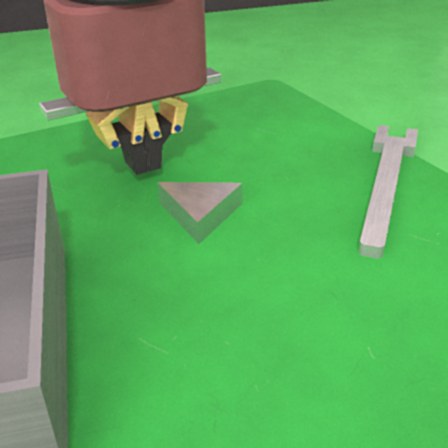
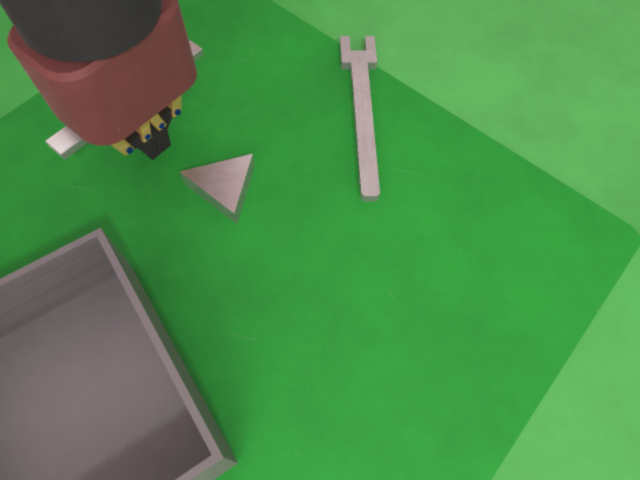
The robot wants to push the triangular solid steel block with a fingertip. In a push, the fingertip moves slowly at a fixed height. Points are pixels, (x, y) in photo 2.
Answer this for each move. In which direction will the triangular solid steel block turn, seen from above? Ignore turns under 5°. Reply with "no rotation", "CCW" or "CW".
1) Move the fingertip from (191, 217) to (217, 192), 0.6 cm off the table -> no rotation
